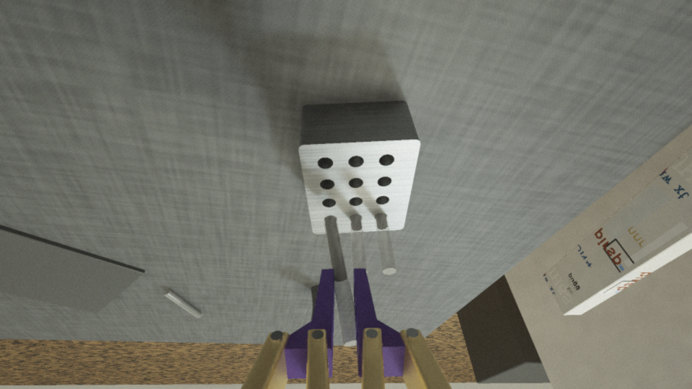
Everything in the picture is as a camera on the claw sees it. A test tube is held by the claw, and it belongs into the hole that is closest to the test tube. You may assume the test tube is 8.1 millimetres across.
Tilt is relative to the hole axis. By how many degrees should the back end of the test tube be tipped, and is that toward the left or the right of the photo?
7°, toward the left.
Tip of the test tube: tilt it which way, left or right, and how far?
7° to the right
